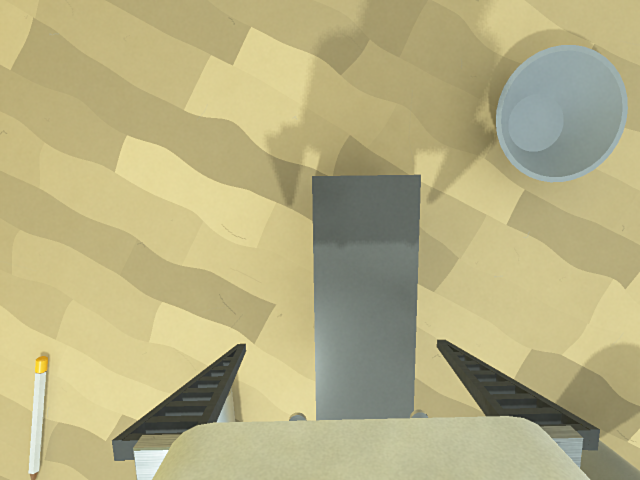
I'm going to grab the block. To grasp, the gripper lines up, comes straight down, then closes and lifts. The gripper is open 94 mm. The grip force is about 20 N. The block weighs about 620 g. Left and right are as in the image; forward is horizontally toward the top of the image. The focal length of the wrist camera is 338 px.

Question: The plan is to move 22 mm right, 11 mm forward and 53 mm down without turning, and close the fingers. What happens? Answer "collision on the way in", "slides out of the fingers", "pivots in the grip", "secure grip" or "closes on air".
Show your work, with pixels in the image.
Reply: Open fingertips: (297, 293) and (443, 290)
Their height above the table: 54 mm
Way in: clear.
The fingers overlap it by 31 mm from their tips.
Width at the pads: 56 mm
Once gripped, the pads press on it head-on.
Weight: about 620 g
Center of mass: (356, 283), 3 mm horizontally from the middle of where it's gripped
The pads can hold that.
Answer: secure grip

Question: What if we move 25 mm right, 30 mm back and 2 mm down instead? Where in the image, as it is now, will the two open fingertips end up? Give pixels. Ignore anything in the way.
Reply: (296, 401) and (480, 397)

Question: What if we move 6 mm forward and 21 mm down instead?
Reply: (254, 318) and (424, 315)

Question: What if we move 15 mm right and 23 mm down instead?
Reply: (281, 327) and (449, 324)

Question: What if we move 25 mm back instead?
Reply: (247, 393) and (434, 389)

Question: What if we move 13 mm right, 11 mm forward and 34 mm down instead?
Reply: (279, 303) and (439, 300)

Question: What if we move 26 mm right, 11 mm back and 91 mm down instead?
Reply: (306, 305) and (429, 302)

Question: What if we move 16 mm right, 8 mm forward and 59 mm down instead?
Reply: (288, 294) and (430, 291)
